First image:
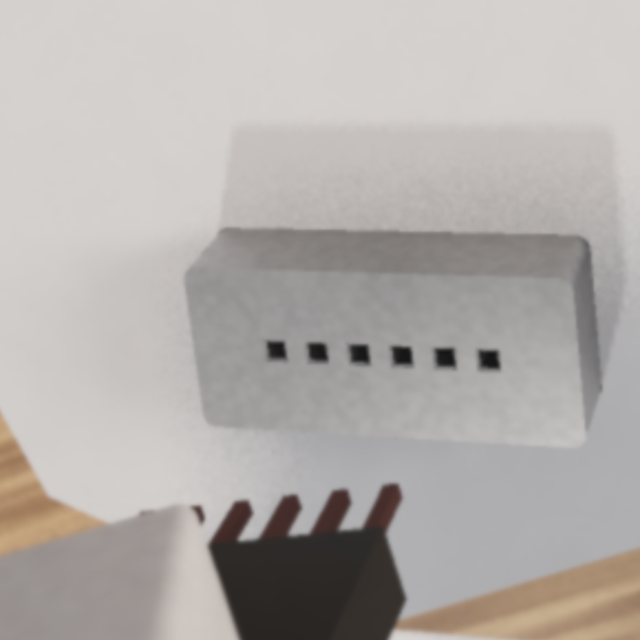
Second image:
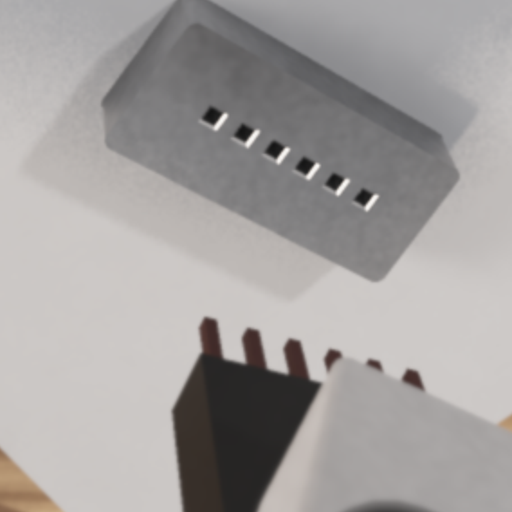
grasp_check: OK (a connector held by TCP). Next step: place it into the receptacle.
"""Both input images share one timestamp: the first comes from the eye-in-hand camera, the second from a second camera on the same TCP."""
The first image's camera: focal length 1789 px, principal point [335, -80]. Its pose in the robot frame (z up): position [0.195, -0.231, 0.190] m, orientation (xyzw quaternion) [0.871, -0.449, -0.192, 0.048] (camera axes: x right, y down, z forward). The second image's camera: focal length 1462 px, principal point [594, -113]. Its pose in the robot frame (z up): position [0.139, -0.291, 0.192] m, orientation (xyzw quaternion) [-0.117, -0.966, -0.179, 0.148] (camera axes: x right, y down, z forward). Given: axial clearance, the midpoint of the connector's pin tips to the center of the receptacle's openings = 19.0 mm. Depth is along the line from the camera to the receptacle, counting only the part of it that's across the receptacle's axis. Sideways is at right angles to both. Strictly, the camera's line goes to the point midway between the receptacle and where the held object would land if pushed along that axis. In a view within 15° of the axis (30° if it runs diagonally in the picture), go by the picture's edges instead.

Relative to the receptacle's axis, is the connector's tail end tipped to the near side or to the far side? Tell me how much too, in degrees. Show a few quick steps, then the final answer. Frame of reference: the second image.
Tip at [312, 350]
10 mm back along its center line: [342, 466]
If it were straight, that would be at [342, 466]
The difference has a component of 0.0 px to the far side
At about 15.65 px/mm, that's 0.0 / 15.65 = 0.0 mm
Its tail end leans asin(0.0 / 10) = 0° that way
=> 0 degrees
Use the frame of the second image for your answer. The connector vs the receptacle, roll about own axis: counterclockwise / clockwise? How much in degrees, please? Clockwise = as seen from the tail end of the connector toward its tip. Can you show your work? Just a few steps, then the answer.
Across its tip, its midline runs from [201, 321] to [415, 376]
Matched to the receptacle, that would run from [212, 303] to [404, 393]
So it's rolled about 11° counterclockwise
=> counterclockwise, 11 degrees
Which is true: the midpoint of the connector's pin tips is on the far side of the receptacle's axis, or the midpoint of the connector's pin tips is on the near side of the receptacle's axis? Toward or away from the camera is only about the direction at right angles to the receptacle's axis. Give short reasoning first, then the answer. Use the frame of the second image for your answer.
The second image: tip at [312, 350], receptacle at [290, 159]
The first image: tip at [268, 504], receptacle at [379, 355]
Let g be the gap along the axis, d the offset away from the second image's camera, and s the offset to the right in the second image
s ≈ -1.8 mm
In the second image it looks 10.6 mm out along the axis: 0.49 g + 0.87 d + 0.02 s = 10.6
In the first image it looks 8.5 mm out along the axis: 0.54 g - 0.13 d + 0.83 s = 8.5
Solving: g = 18.9 mm, d = 1.6 mm
=> far side
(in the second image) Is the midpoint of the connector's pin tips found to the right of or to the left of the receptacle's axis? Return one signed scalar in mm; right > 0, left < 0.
-1.8
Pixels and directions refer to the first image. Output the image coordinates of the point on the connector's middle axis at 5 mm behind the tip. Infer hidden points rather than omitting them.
[231, 567]
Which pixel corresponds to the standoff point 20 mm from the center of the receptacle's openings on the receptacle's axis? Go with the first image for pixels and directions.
[265, 560]
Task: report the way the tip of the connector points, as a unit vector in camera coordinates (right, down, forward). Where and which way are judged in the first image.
[0.29, -0.26, 0.92]
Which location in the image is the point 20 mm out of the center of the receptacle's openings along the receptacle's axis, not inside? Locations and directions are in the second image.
[341, 328]
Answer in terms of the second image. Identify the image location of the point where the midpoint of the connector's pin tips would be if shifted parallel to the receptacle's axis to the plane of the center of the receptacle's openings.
[269, 185]
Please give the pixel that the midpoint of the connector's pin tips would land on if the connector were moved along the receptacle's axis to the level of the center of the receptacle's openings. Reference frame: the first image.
[377, 318]
